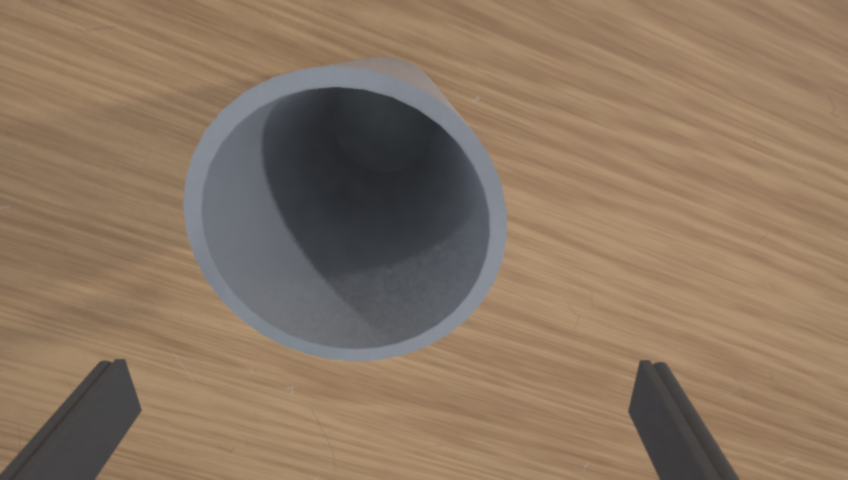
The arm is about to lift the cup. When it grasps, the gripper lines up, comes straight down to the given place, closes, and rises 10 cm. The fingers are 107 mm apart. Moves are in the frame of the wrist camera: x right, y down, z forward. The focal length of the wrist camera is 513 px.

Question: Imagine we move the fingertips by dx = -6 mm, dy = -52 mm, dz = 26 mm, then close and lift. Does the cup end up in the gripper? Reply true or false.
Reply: true
